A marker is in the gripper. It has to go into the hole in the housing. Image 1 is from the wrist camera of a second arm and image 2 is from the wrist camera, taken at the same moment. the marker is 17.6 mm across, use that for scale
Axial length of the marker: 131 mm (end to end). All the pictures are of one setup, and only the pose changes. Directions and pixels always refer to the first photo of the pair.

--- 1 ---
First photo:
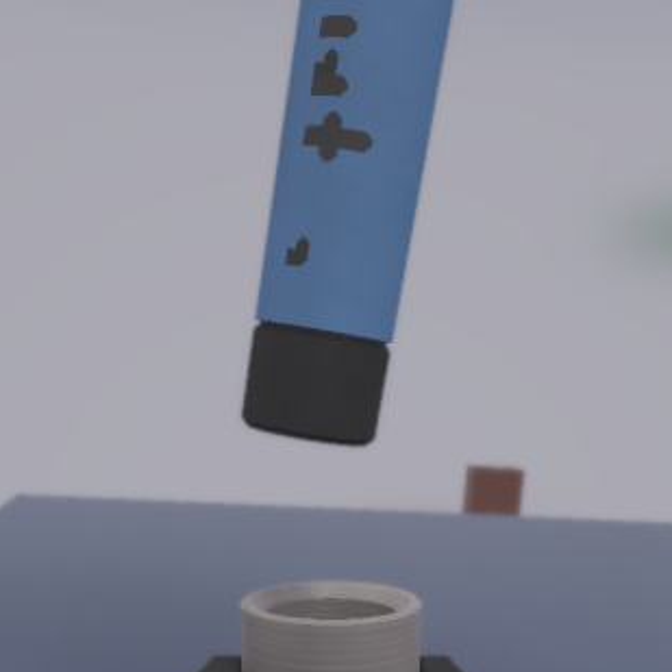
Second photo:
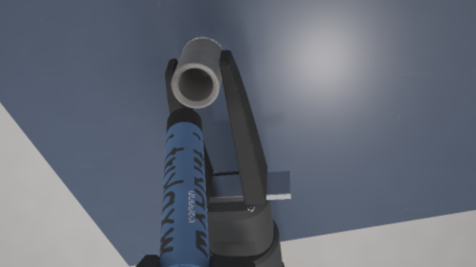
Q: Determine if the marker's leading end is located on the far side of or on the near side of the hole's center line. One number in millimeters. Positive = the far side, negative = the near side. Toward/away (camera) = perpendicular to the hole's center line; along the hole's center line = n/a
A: -6.2

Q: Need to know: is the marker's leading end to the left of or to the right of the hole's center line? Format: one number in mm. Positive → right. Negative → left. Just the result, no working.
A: -3.2

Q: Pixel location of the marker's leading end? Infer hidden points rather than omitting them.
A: (306, 435)

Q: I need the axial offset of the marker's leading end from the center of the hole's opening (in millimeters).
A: 23.2

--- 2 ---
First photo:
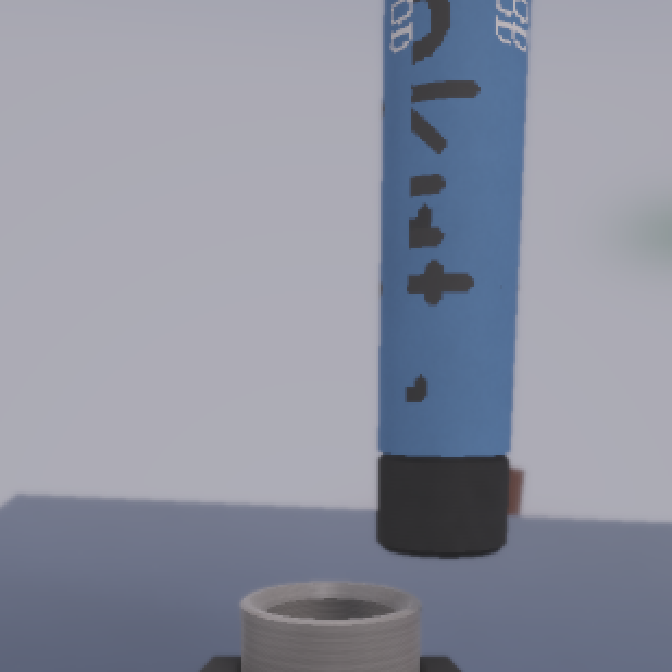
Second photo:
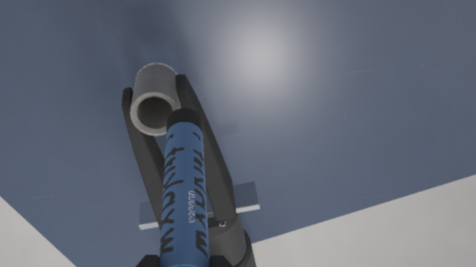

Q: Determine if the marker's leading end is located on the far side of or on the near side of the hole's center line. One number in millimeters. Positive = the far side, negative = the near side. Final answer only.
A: -2.0

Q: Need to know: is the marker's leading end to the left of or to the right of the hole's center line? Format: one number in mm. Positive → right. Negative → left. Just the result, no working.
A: 15.1

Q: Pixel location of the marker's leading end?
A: (440, 548)

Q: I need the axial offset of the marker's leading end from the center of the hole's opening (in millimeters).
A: 7.9
